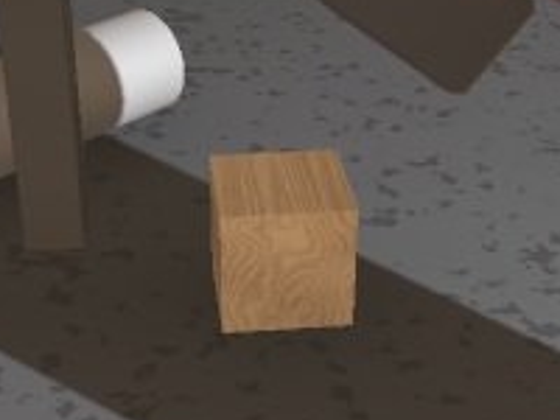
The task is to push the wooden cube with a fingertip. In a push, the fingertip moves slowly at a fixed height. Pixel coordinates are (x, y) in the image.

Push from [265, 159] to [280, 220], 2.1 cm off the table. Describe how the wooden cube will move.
It slides along with almost no turn.
